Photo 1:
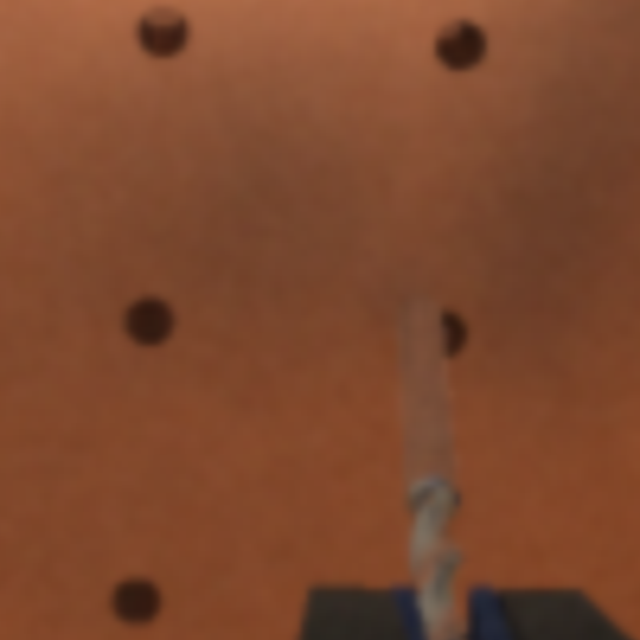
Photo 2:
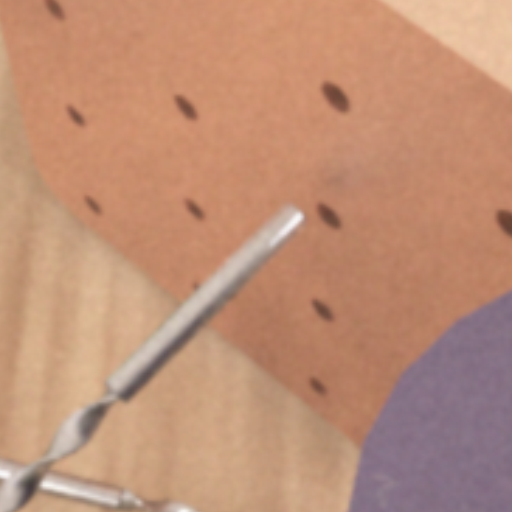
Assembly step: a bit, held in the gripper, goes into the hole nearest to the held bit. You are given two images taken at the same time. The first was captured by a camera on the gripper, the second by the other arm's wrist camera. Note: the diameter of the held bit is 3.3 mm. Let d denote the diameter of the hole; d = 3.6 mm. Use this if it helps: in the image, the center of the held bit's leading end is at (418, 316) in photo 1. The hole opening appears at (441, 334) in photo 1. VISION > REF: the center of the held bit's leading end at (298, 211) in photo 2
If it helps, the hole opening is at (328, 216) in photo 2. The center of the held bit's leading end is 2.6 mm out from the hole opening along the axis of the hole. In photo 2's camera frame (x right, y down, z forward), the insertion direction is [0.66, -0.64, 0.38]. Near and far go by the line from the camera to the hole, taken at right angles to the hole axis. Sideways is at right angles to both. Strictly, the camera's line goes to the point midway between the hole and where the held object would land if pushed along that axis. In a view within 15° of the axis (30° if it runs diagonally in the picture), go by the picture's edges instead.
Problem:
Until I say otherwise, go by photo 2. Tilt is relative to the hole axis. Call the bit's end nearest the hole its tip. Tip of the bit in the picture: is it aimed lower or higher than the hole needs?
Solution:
higher
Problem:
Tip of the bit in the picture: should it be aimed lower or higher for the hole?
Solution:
lower
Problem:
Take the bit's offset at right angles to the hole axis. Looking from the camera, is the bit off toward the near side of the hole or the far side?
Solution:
Near side
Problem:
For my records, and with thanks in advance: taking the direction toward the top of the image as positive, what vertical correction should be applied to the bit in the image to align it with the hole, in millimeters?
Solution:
-2.6 mm
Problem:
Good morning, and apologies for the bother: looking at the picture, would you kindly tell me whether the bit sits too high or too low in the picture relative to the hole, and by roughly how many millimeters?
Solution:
Too high, by 2.6 mm
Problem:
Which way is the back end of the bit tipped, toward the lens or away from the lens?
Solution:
Away from the lens
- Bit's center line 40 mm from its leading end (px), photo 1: (441, 617)
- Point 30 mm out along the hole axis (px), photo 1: (489, 460)
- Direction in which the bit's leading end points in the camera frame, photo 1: [0.04, -0.35, 0.93]
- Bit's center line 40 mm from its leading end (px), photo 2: (19, 488)
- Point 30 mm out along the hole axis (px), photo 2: (125, 406)
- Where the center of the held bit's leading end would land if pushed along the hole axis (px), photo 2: (314, 195)
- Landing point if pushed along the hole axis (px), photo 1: (415, 307)
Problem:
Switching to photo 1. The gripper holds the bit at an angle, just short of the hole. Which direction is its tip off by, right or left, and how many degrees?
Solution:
Right, 6 degrees
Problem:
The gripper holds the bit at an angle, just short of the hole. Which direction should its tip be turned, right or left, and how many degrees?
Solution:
Left, 6 degrees
